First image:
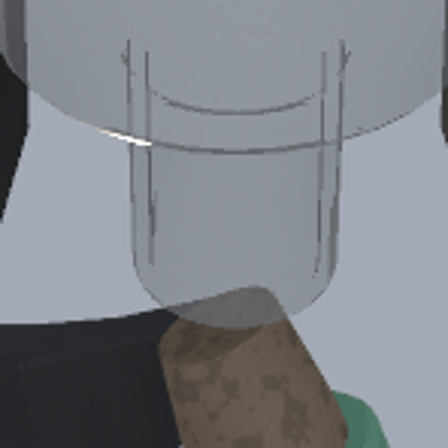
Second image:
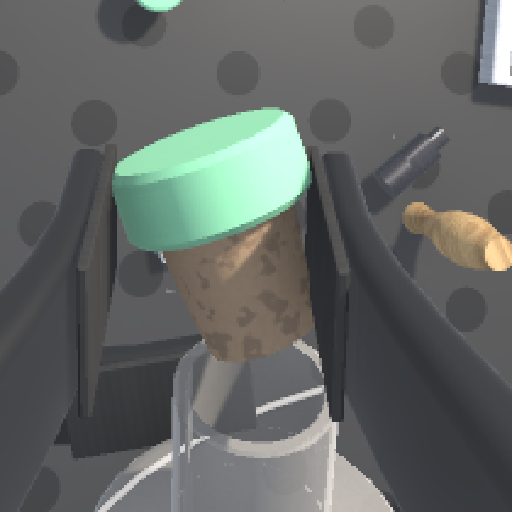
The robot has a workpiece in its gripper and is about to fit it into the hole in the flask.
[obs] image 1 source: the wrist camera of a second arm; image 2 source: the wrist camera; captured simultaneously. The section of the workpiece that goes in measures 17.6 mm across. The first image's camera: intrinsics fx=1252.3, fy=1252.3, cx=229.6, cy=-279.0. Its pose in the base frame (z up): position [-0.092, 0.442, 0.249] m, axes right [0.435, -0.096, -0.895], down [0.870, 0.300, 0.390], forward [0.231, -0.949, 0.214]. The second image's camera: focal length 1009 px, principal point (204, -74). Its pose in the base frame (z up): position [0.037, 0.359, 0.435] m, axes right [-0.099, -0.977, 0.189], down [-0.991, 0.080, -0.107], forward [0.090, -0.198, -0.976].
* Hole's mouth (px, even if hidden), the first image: (234, 250)
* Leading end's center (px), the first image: (217, 324)
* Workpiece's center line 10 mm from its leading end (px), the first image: (251, 407)
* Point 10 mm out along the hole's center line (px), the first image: (234, 323)
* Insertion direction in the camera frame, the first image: [0.00, -0.94, -0.33]
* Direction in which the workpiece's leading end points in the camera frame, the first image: [-0.38, -0.92, -0.01]
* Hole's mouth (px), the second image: (256, 385)
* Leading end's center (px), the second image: (263, 333)
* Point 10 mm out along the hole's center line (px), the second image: (259, 324)
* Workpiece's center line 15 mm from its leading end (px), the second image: (225, 220)
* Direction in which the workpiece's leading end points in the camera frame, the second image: [0.32, 0.95, -0.02]
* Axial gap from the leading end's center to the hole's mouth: 10.3 mm
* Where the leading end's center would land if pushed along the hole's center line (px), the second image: (260, 396)
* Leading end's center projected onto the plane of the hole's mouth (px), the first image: (217, 249)

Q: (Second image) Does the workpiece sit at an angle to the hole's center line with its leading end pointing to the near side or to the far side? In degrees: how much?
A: 20° to the near side

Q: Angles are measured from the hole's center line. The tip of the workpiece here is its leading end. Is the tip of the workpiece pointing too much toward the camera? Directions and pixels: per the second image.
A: Yes

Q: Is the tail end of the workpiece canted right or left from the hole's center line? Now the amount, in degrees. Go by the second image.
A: 22° left

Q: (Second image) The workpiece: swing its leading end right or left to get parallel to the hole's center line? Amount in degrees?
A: 22° left

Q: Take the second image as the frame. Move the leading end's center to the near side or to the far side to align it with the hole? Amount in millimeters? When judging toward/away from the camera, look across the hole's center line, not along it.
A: 1.8 mm to the far side

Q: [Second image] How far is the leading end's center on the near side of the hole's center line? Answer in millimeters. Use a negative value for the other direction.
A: 1.8
